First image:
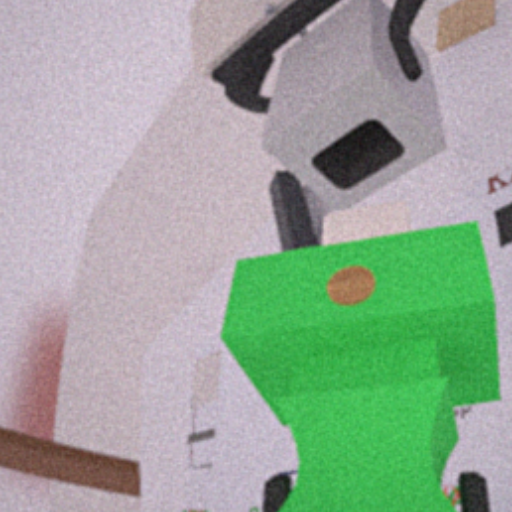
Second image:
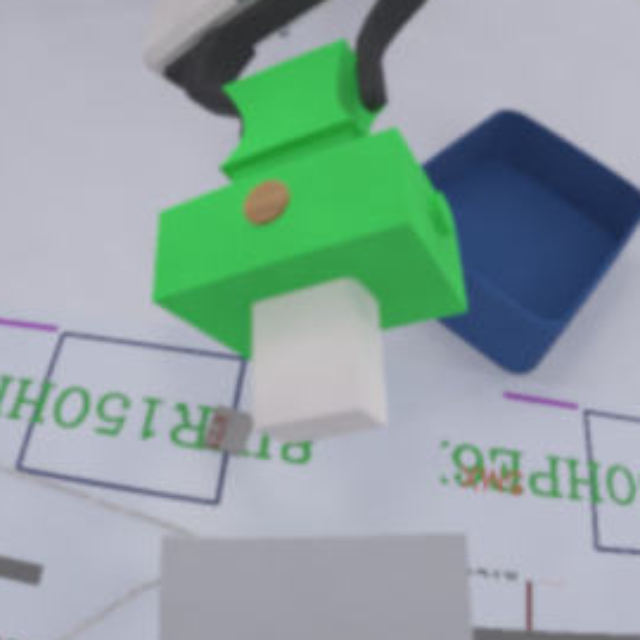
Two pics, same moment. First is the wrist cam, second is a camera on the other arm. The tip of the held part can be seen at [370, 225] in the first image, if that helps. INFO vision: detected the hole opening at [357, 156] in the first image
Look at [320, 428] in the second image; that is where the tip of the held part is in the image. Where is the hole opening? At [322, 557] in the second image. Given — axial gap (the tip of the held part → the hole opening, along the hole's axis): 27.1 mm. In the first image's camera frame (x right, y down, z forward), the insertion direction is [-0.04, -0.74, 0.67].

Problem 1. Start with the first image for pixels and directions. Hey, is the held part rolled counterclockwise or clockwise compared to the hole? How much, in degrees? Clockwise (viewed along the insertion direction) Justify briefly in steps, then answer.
Across its tip, its midline runs from [331, 231] to [410, 218]
Matched to the hole, that would run from [339, 243] to [402, 205]
So it's rolled about 27° clockwise
=> 27 degrees clockwise

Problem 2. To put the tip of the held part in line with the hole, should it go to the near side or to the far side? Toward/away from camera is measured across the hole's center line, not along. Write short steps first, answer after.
The first image: tip at [370, 225], hole at [357, 156]
The second image: tip at [320, 428], hole at [322, 557]
Let g be the gap along the axis, d the offset away from the first image's camera, and s the offset to the right in the first image
s ≈ 3.8 mm
In the first image it looks 20.1 mm out along the axis: 0.61 g + 0.8 d - 0.01 s = 20.1
In the second image it looks 26.0 mm out along the axis: 0.99 g - 0.11 d - 0.08 s = 26.0
Solving: g = 27.1 mm, d = 4.5 mm
=> Near side

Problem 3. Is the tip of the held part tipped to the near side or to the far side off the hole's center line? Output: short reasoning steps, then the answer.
Tip at [370, 225]
50 mm back along its center line: [372, 369]
If it were straight, that would be at [373, 375]
The difference has a component of 5.9 px to the near side
At about 2.15 px/mm, that's 5.9 / 2.15 = 2.7 mm
Its rear end leans asin(2.7 / 50) = 3° that way, so its tip points to the far side
=> Far side

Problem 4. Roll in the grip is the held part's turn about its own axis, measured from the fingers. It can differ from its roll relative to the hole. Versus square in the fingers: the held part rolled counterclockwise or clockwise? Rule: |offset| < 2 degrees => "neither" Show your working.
Across its tip, its midline runs from [331, 231] to [410, 218]
Square in the fingers, that would run from [330, 225] to [410, 224]
So it's rolled about 11° counterclockwise
=> Counterclockwise

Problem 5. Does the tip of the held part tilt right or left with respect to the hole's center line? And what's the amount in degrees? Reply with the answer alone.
0 degrees

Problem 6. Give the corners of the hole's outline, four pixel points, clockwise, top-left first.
[308, 160], [373, 116], [407, 151], [343, 192]

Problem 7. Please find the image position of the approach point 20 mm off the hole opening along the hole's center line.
[357, 197]

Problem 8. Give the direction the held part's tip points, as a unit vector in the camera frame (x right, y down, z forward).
[-0.03, -0.70, 0.71]

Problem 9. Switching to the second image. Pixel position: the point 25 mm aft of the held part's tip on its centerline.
[315, 316]

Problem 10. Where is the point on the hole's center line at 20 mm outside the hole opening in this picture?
[320, 452]

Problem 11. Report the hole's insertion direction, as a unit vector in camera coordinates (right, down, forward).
[0.02, 0.93, -0.36]

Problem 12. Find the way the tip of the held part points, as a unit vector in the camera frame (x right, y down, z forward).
[0.05, 0.95, -0.32]

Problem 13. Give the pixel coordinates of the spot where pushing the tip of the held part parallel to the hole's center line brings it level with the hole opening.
[322, 561]

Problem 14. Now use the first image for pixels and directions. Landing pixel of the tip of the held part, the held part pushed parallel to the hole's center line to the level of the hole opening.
[369, 167]

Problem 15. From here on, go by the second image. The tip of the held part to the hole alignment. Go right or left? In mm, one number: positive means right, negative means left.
0.0
